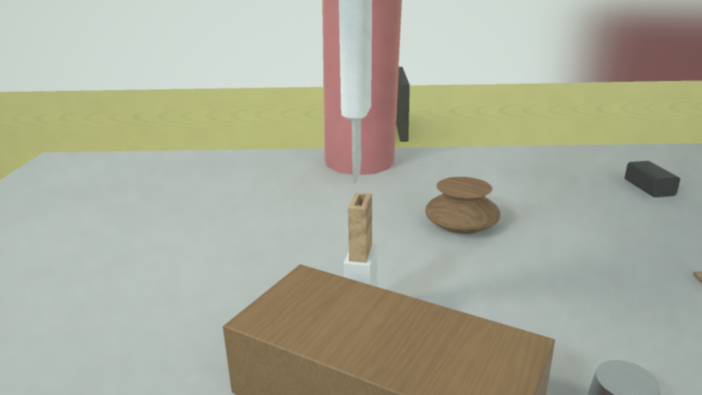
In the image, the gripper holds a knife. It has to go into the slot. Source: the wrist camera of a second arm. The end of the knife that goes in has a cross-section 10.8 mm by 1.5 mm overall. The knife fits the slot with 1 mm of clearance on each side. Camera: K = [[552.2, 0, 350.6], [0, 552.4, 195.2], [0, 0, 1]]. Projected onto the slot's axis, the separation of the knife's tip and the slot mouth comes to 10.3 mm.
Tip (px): (356, 178)
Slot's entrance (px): (360, 199)
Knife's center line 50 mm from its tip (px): (356, 77)
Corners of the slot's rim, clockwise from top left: (359, 194), (366, 194), (361, 205), (353, 205)
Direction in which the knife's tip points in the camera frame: [0.01, 0.84, 0.55]
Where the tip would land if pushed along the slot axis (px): (357, 198)
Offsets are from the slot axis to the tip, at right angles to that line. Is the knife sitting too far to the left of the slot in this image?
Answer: Yes
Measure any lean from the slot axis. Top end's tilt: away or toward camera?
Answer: toward
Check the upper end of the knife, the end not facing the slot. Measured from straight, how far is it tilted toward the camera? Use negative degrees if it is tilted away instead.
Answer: 9°
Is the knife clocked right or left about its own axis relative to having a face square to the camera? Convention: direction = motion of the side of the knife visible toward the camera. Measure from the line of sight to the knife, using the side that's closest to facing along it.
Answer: Left
